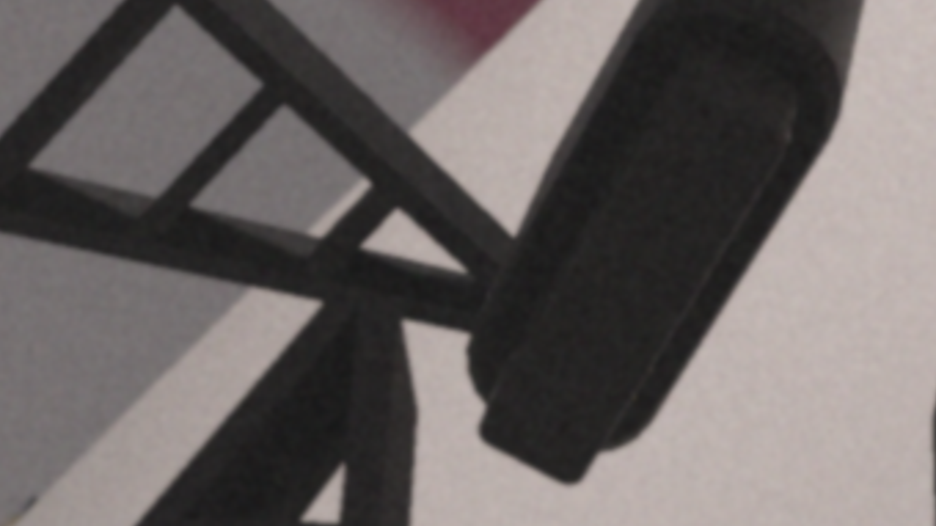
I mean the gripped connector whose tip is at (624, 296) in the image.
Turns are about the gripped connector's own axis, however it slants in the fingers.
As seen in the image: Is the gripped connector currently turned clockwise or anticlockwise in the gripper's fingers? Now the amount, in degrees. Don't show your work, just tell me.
anticlockwise, 16 deg
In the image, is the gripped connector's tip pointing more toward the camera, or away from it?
toward
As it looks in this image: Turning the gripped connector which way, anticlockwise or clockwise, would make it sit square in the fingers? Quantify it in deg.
clockwise, 16 deg
